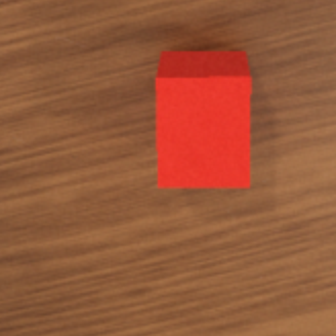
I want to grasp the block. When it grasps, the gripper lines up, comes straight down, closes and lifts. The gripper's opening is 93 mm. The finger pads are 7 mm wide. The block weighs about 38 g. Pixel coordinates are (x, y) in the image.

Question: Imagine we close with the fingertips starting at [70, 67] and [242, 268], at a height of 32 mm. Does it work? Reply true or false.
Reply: false
